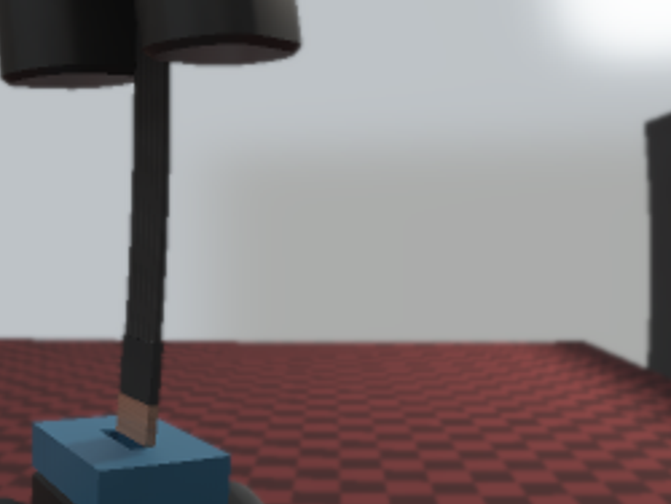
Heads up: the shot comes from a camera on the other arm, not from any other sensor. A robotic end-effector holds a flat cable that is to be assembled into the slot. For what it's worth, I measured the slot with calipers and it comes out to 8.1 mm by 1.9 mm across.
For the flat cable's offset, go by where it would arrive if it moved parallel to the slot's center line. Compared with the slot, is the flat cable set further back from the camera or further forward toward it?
Further forward

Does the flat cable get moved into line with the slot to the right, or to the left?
left

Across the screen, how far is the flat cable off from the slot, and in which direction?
1 mm to the right

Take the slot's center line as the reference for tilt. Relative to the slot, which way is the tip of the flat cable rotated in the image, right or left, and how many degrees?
Left, 3 degrees

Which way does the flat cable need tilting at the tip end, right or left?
Right
